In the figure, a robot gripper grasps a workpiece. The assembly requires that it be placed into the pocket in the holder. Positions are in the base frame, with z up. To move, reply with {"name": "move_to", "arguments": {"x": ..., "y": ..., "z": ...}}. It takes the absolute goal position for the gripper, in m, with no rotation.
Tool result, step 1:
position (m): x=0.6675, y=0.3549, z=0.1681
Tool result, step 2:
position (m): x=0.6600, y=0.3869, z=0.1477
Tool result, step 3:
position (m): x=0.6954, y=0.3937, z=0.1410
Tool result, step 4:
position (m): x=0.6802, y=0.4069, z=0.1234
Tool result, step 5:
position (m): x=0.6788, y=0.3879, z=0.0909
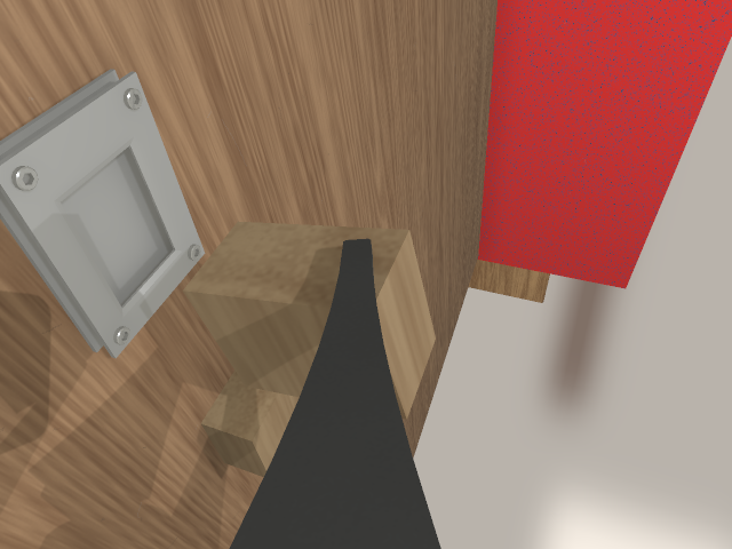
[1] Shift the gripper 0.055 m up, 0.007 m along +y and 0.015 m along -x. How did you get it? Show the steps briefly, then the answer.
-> Now at x=0.6788, y=0.3879, z=0.0909
Move by x=-0.0150, y=0.0070, z=0.0550
x: 0.6788 - 0.0150 = 0.6638
y: 0.3879 + 0.0070 = 0.3949
z: 0.0909 + 0.0550 = 0.1459
Final answer: {"name": "move_to", "arguments": {"x": 0.6638, "y": 0.3949, "z": 0.1459}}

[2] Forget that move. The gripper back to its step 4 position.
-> {"name": "move_to", "arguments": {"x": 0.6802, "y": 0.4069, "z": 0.1234}}
